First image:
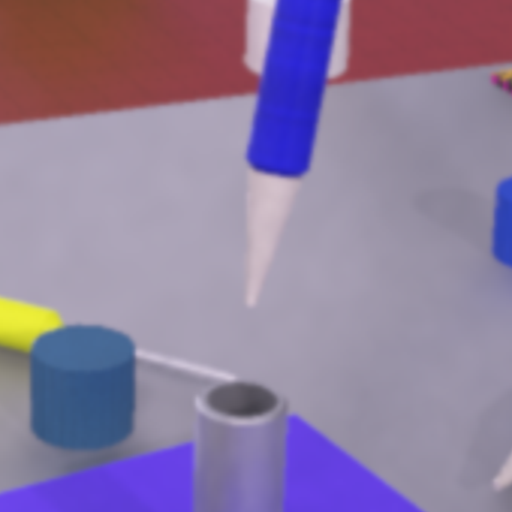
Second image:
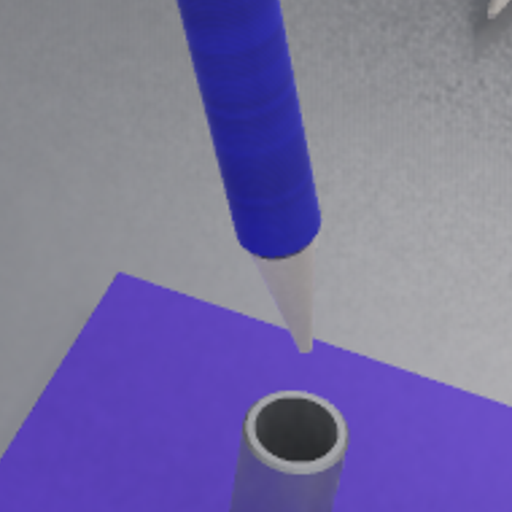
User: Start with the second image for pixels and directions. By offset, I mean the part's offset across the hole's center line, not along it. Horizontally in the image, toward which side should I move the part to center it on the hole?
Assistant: The right.
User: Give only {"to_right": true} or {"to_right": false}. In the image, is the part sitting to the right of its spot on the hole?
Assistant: {"to_right": false}
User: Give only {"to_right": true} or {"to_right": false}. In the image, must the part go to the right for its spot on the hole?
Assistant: {"to_right": true}
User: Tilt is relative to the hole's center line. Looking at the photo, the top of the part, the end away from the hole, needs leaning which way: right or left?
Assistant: right
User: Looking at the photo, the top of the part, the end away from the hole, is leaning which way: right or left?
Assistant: left
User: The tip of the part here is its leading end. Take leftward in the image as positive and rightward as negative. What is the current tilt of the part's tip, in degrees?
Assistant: -15.1°
